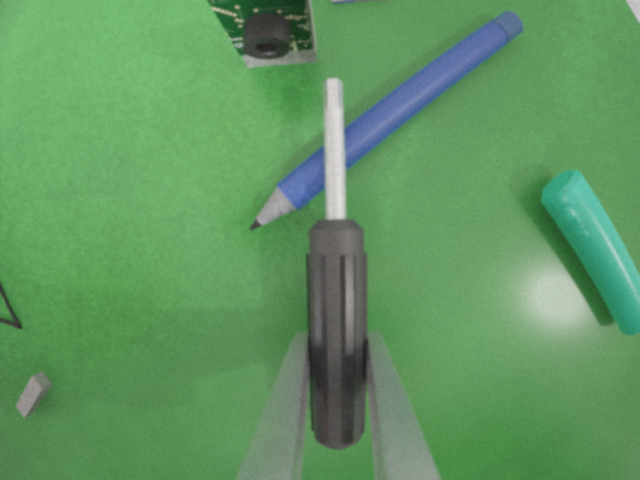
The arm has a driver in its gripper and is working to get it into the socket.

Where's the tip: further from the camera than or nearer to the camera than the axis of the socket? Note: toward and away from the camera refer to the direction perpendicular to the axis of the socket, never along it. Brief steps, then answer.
Tip at [332, 81], socket at [266, 48]
Gap along the axis ≈ 5.4 mm
Pushed straight in, it lands at [332, 66]
Its miss has a component of 18.4 px further from the camera
Scale that way ≈ 1.5 px/mm
Offset = 18.4 / 1.5 = 12.3 mm
Answer: Further
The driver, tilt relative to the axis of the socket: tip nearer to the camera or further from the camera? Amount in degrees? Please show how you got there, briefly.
If it were straight, the driver would be seen about 66° from end-on
It's seen about 66° from end-on
Its rear end leans 66 - 66 = 0°
Answer: 0 deg
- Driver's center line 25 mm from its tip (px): [334, 156]
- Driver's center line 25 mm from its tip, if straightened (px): [334, 156]
